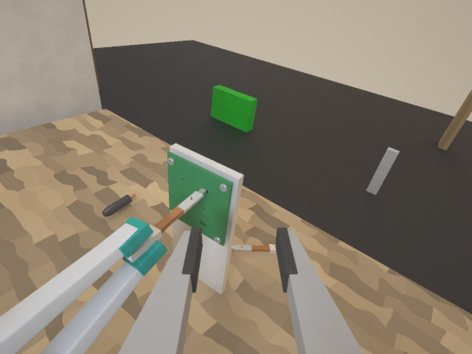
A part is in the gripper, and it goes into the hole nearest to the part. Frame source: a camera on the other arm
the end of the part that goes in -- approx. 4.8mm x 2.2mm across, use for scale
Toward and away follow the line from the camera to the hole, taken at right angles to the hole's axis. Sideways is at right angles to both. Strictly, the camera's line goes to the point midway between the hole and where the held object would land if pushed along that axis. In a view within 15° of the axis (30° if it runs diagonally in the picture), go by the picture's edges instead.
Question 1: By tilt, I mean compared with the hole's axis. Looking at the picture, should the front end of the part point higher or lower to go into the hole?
lower
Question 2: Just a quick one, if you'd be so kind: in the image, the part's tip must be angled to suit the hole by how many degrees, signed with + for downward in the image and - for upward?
+2°
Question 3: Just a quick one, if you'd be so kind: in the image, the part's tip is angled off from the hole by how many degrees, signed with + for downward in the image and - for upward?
-2°
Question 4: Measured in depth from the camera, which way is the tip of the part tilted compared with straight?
Toward the camera
